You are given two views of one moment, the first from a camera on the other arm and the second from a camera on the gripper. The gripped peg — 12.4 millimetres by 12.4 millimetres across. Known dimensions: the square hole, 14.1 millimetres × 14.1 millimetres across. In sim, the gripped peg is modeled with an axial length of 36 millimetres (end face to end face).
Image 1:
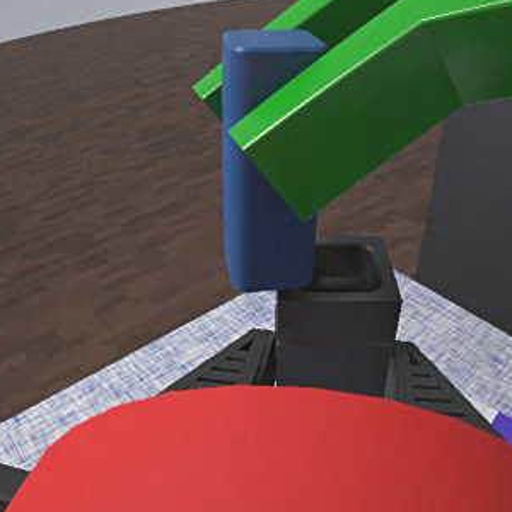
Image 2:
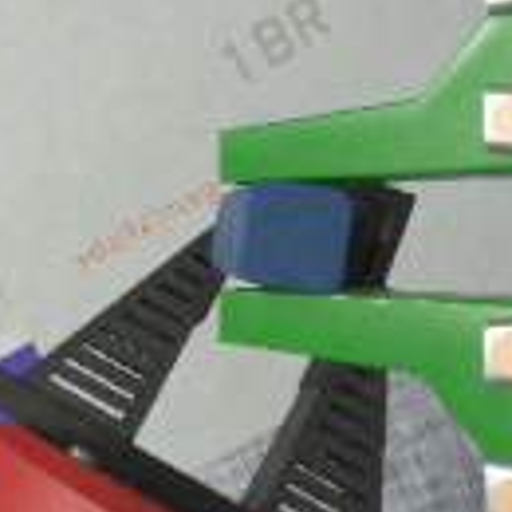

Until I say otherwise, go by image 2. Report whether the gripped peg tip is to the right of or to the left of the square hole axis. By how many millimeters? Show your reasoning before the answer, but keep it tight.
Tip at (255, 236), square hole at (334, 233)
Gap along the axis ≈ 2.2 mm
Pushed straight in, it lands at (253, 236)
Its miss has a component of 80.8 px left
Scale that way ≈ 6.66 px/mm
Offset = 80.8 / 6.66 = 12.1 mm
=> left, 12.1 mm
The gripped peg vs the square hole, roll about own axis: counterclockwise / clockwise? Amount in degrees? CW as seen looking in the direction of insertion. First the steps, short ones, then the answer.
Across its tip, its midline runs from (250, 274) to (261, 198)
Matched to the square hole, that would run from (242, 272) to (268, 199)
So it's rolled about 11° counterclockwise
=> counterclockwise, 11°
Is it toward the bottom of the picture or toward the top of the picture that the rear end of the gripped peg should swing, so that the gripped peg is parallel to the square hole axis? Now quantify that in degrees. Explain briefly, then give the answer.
Tip at (255, 236)
30 mm back along its center line: (287, 236)
If it were straight, that would be at (287, 236)
The difference has a component of 0.0 px toward the bottom of the picture
At about 8.32 px/mm, that's 0.0 / 8.32 = 0.0 mm
Its rear end leans asin(0.0 / 30) = 0° that way
=> 0°
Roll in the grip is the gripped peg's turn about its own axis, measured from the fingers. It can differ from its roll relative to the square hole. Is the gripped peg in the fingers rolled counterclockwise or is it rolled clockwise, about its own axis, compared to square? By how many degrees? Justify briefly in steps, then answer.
Across its tip, its midline runs from (250, 274) to (261, 198)
Square in the fingers, that would run from (255, 274) to (255, 197)
So it's rolled about 9° clockwise
=> clockwise, 9°
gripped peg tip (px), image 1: (267, 268)
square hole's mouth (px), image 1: (335, 265)
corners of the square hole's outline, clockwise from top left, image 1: (291, 242), (371, 243), (383, 291), (294, 290)
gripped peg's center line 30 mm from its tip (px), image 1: (272, 82)
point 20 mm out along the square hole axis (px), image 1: (345, 155)
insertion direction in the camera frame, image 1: [-0.06, 0.84, 0.53]
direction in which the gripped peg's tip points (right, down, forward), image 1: [-0.06, 0.84, 0.53]
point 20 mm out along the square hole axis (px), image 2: (365, 233)
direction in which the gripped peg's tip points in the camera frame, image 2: [0.04, 0.00, 1.00]
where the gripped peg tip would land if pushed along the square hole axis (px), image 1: (267, 280)
